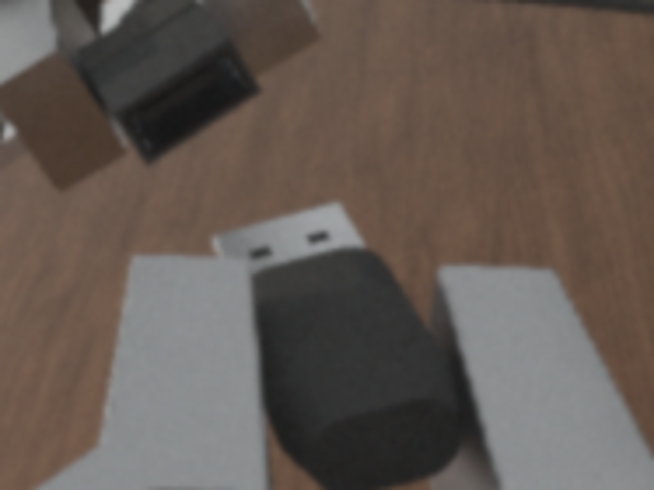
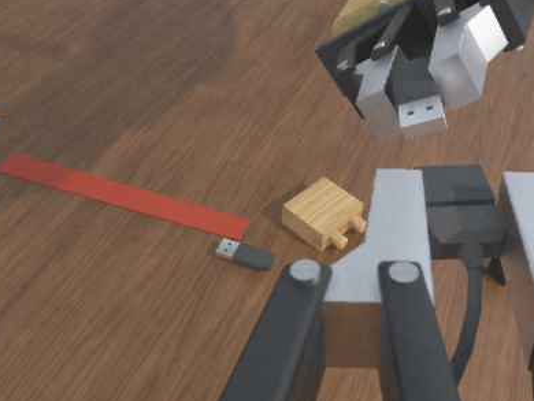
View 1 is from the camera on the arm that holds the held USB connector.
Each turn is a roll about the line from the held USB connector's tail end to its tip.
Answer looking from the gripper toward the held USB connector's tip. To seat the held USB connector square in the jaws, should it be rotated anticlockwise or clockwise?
clockwise
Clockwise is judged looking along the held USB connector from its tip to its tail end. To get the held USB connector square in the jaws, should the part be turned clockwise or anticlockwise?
anticlockwise
